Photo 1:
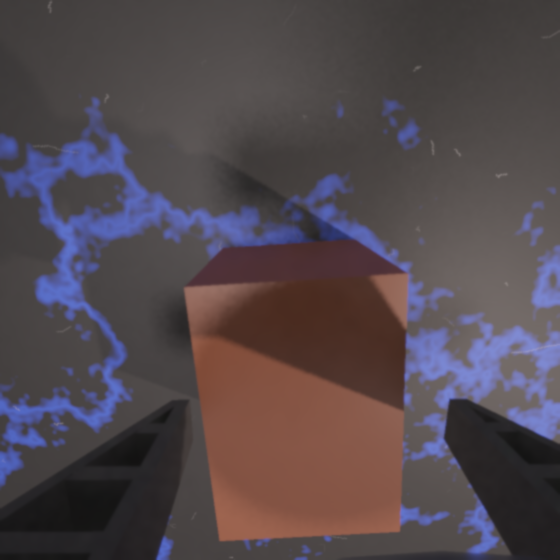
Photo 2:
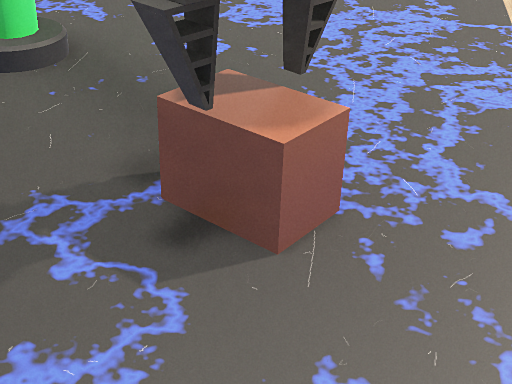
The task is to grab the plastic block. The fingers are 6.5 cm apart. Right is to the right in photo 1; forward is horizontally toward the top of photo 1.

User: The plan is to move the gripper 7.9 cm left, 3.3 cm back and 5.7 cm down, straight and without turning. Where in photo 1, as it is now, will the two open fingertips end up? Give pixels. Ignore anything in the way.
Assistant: (49, 400) and (197, 400)

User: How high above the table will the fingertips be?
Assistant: 0.9 cm

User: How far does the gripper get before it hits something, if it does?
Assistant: About 1.2 cm
